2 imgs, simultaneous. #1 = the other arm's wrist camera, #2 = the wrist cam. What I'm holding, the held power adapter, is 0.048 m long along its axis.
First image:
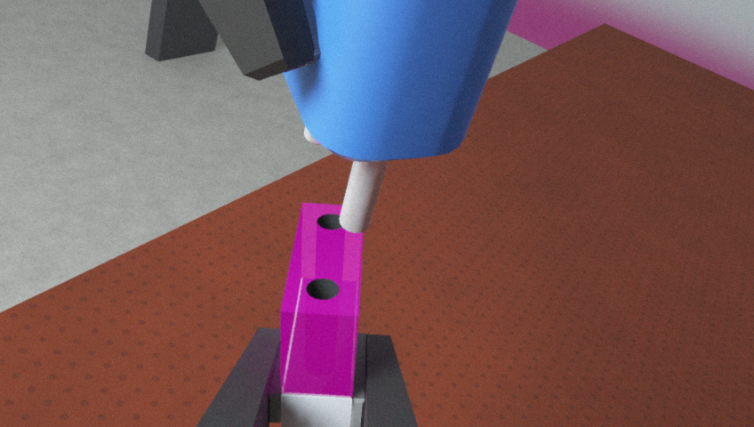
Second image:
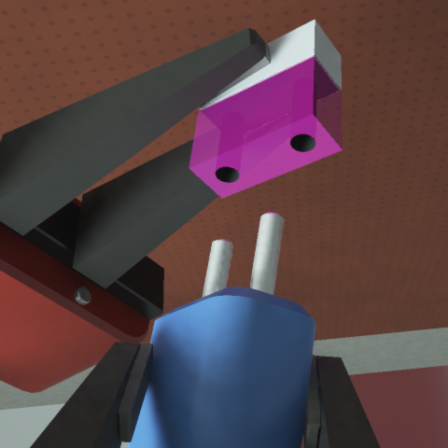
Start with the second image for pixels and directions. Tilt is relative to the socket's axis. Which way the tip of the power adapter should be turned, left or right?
It should be turned to the left.
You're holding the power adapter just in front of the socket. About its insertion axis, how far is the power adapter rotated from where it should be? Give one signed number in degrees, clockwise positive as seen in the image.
-22.0°
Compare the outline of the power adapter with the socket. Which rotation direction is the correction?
Clockwise
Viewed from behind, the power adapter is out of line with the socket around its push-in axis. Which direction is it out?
Counterclockwise
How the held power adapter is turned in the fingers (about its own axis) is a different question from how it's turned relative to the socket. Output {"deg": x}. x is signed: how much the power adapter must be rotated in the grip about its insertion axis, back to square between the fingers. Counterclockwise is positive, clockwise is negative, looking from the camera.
{"deg": 30.4}
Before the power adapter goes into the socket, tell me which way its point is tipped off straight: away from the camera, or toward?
Toward
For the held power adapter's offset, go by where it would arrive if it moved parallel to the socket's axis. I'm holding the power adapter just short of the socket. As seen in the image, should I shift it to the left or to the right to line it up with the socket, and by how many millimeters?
To the right, 2.3 mm
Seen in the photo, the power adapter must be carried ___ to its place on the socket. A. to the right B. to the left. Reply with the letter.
A
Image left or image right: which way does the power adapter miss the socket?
Image left
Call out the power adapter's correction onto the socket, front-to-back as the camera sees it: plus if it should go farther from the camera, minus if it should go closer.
-2.7 mm
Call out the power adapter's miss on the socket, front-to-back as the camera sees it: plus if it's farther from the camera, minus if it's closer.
+2.7 mm
